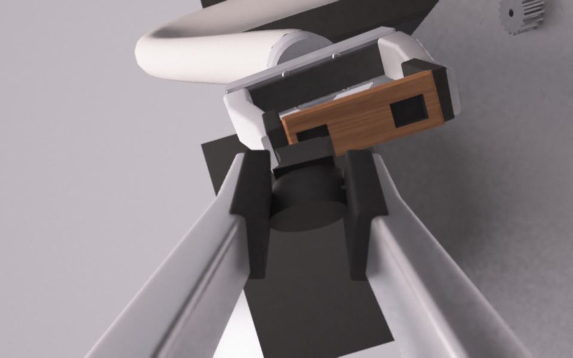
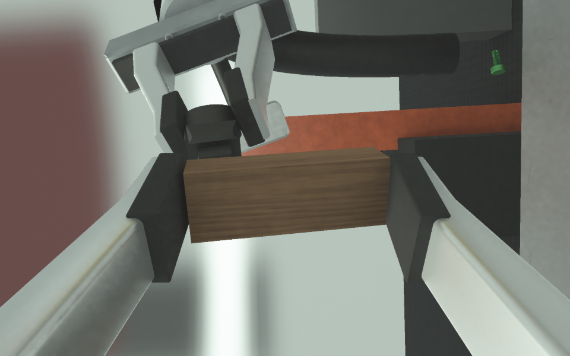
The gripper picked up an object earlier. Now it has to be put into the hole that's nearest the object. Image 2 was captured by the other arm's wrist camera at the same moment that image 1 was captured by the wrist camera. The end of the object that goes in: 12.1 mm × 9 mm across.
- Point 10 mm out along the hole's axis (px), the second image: (222, 174)

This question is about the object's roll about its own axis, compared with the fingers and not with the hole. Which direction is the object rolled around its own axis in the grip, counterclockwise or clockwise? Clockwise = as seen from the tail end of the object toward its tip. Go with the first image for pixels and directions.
Counterclockwise

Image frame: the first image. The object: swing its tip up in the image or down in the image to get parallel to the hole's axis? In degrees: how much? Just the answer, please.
Down, 19°

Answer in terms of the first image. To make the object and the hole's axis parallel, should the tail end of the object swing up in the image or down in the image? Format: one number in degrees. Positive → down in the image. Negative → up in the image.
-19

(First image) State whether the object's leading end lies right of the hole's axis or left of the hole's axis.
Left

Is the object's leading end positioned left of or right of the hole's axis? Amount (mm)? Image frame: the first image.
Left, 1.7 mm
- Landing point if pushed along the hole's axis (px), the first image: (310, 144)
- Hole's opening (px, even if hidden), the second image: (222, 183)
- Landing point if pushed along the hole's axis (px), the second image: (215, 181)

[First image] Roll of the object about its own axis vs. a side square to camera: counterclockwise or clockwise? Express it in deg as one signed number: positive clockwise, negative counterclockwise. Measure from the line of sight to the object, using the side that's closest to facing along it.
-15

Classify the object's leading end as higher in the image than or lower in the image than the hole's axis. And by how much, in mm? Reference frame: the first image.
Lower, 1.6 mm

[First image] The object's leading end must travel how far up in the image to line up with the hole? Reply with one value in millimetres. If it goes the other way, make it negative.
+1.6
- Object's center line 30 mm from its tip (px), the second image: (211, 124)
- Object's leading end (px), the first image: (307, 151)
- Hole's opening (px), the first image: (314, 140)
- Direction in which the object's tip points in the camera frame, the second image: [0.19, 0.60, -0.78]
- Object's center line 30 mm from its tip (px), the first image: (307, 198)

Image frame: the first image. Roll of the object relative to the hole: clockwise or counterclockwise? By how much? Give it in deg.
Clockwise, 3°

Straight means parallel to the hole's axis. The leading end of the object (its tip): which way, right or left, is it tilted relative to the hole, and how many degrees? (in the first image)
Left, 4°

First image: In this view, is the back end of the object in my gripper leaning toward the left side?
No
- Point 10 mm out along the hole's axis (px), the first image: (313, 143)
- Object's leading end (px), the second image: (216, 165)
